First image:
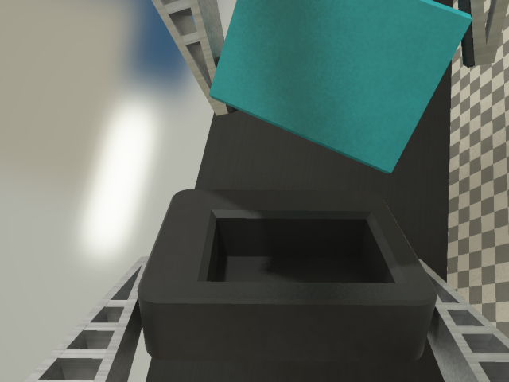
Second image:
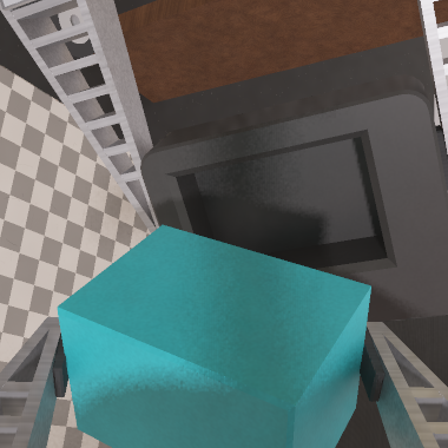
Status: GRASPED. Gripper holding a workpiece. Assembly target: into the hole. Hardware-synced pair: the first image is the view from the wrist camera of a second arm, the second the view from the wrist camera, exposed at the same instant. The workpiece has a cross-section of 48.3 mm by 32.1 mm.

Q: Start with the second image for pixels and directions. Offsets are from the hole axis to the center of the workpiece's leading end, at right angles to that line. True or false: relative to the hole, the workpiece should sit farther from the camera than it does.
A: False
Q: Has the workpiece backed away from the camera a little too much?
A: Yes
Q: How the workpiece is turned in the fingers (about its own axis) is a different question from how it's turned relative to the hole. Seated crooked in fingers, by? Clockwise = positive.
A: -4.0°
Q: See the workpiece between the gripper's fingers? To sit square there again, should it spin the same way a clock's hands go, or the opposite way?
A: It should spin the same way as a clock's hands, by 4.0°.
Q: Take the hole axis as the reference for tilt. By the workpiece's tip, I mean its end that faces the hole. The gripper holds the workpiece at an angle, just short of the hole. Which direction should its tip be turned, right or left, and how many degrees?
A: Left, 15.5 degrees
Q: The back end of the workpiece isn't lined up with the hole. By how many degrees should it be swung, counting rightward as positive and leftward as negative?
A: +15.5°
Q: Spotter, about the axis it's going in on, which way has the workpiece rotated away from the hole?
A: Clockwise
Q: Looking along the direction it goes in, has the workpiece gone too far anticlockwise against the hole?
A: No
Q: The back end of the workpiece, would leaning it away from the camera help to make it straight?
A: No
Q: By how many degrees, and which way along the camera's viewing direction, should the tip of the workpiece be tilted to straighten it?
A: 10.1° away from the camera
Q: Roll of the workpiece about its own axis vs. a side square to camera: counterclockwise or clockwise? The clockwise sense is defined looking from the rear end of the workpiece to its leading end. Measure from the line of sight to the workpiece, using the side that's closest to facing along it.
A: counterclockwise
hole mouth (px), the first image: (296, 241)
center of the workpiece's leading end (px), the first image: (307, 123)
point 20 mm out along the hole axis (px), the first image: (300, 180)
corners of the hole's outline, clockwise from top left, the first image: (216, 212), (366, 214), (397, 278), (205, 276)
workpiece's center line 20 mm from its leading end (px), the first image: (336, 52)
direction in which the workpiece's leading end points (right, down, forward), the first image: [-0.33, 0.85, 0.41]
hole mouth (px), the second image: (278, 219)
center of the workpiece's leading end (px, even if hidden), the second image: (257, 311)
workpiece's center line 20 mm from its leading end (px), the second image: (212, 365)
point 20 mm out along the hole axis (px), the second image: (266, 252)
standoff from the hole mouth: 33.8 mm
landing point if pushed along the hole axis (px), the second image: (277, 247)
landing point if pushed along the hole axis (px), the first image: (300, 227)
